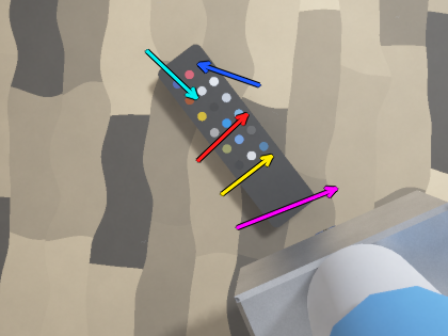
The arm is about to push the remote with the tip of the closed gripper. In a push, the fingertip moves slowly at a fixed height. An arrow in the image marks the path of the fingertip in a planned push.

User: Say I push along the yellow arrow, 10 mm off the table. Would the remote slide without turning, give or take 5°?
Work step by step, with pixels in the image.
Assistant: The push goes from (222, 194) to (271, 156).
In the image, it goes mostly right.
The center of mass is at (236, 135).
The push's line passes below the center of mass.
Pushing right, below the center of mass, turns it counterclockwise.
Answer: No.
